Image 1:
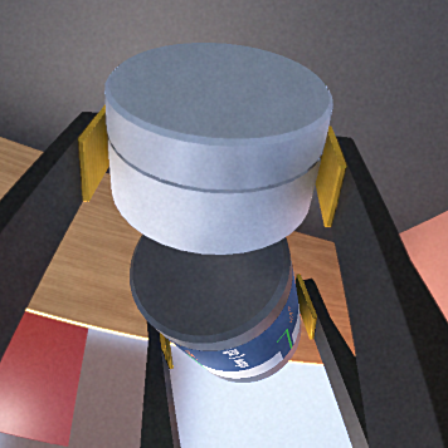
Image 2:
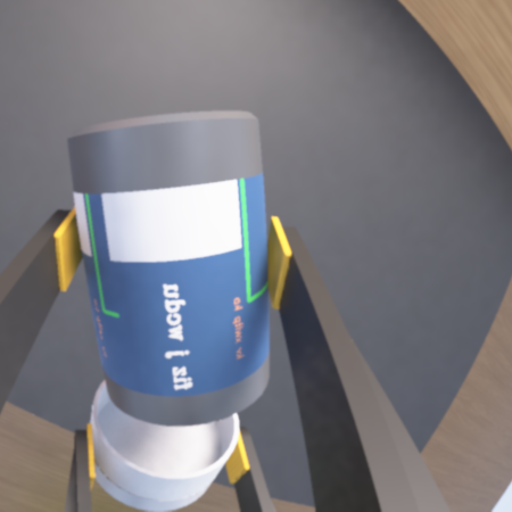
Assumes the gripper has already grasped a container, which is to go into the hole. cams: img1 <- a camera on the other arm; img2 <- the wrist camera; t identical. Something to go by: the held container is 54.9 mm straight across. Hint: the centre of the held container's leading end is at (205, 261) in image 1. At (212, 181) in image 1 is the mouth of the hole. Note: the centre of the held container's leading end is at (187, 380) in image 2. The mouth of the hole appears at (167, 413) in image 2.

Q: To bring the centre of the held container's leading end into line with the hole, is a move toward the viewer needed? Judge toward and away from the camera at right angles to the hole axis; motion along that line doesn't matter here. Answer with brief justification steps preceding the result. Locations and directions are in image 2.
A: Image 2: leading end at (187, 380), hole at (167, 413)
Image 1: leading end at (205, 261), hole at (212, 181)
Let g be the gap along the axis, d the offset away from image 2's camera, and s the offset to the right in image 2
s ≈ 2.5 mm
In image 2 it looks 13.2 mm out along the axis: 0.62 g + 0.78 d - 0.01 s = 13.2
In image 1 it looks 26.1 mm out along the axis: 0.79 g - 0.55 d + 0.25 s = 26.1
Solving: g = 28.4 mm, d = -5.6 mm
So: No
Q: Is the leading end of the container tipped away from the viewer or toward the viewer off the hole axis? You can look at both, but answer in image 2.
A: Toward
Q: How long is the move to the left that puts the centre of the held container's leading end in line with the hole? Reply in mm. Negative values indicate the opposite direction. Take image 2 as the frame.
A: +2.5
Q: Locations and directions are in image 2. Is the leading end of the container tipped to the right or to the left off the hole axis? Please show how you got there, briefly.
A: Leading end at (187, 380)
50 mm back along its center line: (173, 237)
If it were straight, that would be at (232, 258)
The difference has a component of 64.2 px to the left
At about 3.51 px/mm, that's 64.2 / 3.51 = 18.3 mm
Its back end leans asin(18.3 / 50) = 21° that way, so its leading end points to the right
So: Right
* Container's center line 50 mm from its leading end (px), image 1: (232, 308)
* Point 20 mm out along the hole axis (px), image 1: (208, 230)
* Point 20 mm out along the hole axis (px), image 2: (179, 382)
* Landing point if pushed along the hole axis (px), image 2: (169, 425)
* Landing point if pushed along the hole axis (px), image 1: (211, 194)
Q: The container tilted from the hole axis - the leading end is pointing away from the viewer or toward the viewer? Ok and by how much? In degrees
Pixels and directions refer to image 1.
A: Toward, 19°
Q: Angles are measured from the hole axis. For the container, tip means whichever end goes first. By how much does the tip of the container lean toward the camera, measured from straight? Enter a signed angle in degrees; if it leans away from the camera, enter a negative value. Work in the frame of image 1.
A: 19°
